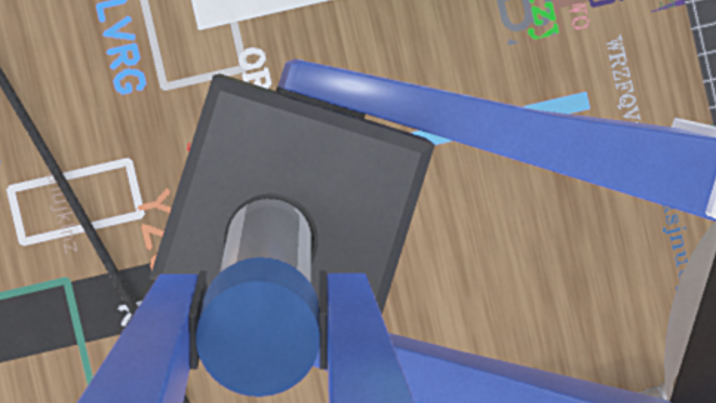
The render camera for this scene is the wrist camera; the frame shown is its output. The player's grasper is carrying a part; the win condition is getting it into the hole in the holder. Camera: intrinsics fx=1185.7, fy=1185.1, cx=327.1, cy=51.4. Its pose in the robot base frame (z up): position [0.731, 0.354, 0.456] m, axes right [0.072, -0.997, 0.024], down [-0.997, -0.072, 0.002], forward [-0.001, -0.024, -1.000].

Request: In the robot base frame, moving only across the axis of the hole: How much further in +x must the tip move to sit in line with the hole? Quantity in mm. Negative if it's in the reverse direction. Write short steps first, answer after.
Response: Move right ≈ 0.0 mm, along [0.07, -1.00, 0.01]
Move down in the image ≈ 1.9 mm, along [-1.00, -0.07, 0.00]
x: 0.0 × 0.07 + 1.9 × -1.0 = -1.9 mm
Final answer: -1.9

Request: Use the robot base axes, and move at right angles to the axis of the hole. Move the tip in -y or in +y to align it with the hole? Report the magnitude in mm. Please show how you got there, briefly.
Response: Move right ≈ 0.0 mm, along [0.07, -1.00, 0.01]
Move down in the image ≈ 1.9 mm, along [-1.00, -0.07, 0.00]
y: 0.0 × -1.0 + 1.9 × -0.07 = -0.1 mm
Final answer: 0.1 mm -y

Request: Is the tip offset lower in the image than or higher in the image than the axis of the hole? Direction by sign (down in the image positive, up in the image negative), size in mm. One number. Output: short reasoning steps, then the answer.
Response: Tip at (269, 236), hole at (271, 240)
Gap along the axis ≈ 7.9 mm
Pushed straight in, it lands at (270, 229)
Its miss has a component of 11.0 px up in the image
Scale that way ≈ 5.7 px/mm
Offset = 11.0 / 5.7 = 1.9 mm
Final answer: -1.9

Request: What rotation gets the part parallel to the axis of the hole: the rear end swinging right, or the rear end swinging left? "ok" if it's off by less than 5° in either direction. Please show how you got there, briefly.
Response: Tip at (269, 236)
30 mm back along its center line: (261, 308)
If it were straight, that would be at (263, 268)
The difference has a component of 1.8 px left
At about 6.97 px/mm, that's 1.8 / 6.97 = 0.3 mm
Its rear end leans asin(0.3 / 30) = 1° that way, so its tip points right
Final answer: ok

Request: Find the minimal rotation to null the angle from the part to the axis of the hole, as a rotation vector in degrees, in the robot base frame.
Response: [0, 11, 0]

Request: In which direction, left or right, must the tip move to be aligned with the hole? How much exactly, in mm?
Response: 0.0 mm

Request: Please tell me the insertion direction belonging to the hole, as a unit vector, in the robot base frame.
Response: [0.00, -0.01, -1.00]

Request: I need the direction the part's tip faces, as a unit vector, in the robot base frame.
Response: [0.19, 0.00, -0.98]

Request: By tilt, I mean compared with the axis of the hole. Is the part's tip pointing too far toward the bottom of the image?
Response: No

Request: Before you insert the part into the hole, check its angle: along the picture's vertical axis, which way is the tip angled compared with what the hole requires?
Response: Up
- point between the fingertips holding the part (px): (263, 295)
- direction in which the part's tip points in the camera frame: [-0.01, -0.19, 0.98]
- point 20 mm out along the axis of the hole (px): (267, 260)
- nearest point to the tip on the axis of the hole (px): (269, 247)
